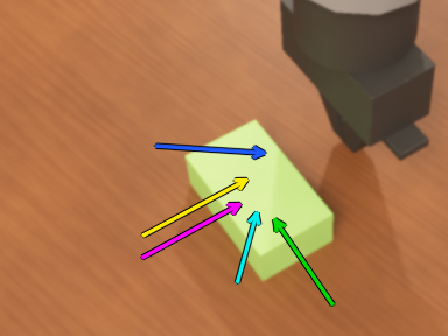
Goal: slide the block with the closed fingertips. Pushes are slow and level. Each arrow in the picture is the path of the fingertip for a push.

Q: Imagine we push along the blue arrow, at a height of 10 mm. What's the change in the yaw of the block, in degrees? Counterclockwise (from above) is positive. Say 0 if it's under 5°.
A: -18
